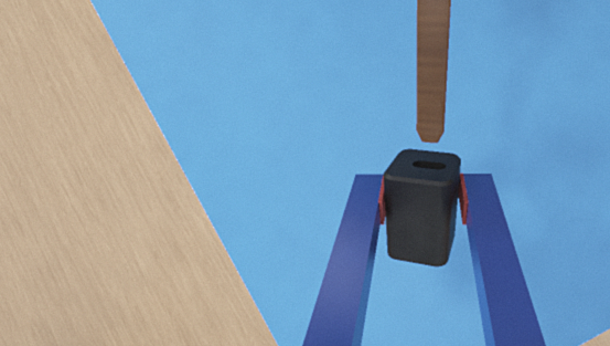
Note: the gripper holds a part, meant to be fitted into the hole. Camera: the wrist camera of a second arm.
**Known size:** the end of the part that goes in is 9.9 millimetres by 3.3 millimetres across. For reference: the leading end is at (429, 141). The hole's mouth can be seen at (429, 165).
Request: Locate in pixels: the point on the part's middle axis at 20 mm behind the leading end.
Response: (431, 82)
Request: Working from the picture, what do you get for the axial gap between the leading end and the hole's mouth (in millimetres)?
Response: 9.0
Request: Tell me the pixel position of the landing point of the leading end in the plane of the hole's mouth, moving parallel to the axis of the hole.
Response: (429, 165)
